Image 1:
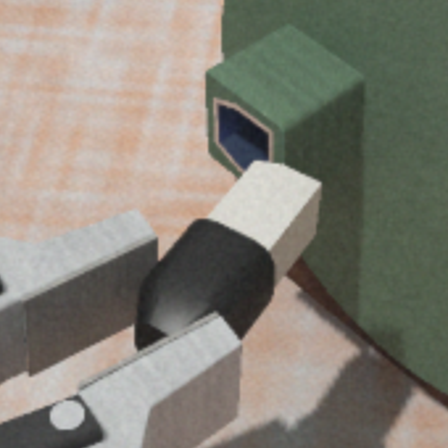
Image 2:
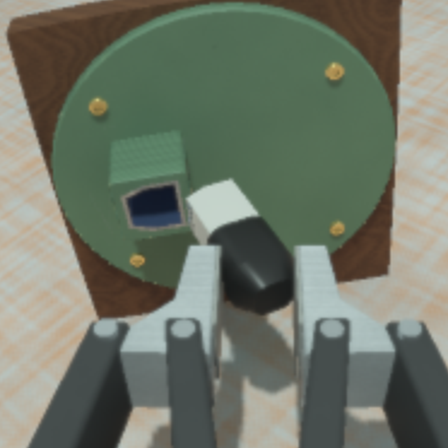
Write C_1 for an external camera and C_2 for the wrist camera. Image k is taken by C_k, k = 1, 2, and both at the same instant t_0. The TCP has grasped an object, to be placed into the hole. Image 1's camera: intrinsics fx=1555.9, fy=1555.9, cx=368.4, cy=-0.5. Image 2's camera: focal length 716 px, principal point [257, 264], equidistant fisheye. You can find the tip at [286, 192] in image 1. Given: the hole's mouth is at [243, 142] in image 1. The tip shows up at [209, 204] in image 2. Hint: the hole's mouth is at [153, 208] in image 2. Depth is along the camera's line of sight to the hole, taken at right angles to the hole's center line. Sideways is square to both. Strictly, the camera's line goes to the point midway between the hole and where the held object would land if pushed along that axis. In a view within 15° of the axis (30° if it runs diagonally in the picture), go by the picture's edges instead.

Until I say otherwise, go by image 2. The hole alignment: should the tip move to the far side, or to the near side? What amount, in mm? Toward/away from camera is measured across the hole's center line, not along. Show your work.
Image 2: tip at [209, 204], hole at [153, 208]
Image 1: tip at [286, 192], hole at [243, 142]
Let g be the gap along the axis, d the offset away from image 2's camera, and s the offset to the right in image 2
s ≈ 14.4 mm
In image 2 it looks -0.1 mm out along the axis: 0.63 g + 0.78 d - 0.05 s = -0.1
In image 1 it looks -1.7 mm out along the axis: 0.88 g + 0.39 d - 0.27 s = -1.7
Solving: g = 3.3 mm, d = -1.9 mm
So: far side, 1.9 mm
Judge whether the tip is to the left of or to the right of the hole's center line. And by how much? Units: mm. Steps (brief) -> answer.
Tip at [209, 204], hole at [153, 208]
Gap along the axis ≈ 3.2 mm
Pushed straight in, it lands at [208, 197]
Its miss has a component of 55.5 px right
Scale that way ≈ 3.86 px/mm
Offset = 55.5 / 3.86 = 14.4 mm
So: right, 14.4 mm
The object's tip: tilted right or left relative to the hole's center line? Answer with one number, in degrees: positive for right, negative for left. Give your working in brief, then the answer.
Tip at [209, 204]
30 mm back along its center line: [260, 278]
If it were straight, that would be at [222, 288]
The difference has a component of 40.0 px right
At about 4.43 px/mm, that's 40.0 / 4.43 = 9.0 mm
Its tail end leans asin(9.0 / 30) = 17° that way, so its tip points left
So: -17
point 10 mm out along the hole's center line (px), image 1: [198, 170]
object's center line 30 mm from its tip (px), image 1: [186, 317]
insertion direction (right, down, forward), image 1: [0.71, -0.42, 0.57]
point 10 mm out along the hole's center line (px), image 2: [155, 233]
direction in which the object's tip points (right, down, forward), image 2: [-0.43, -0.61, 0.66]
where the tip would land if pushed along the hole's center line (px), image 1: [301, 183]
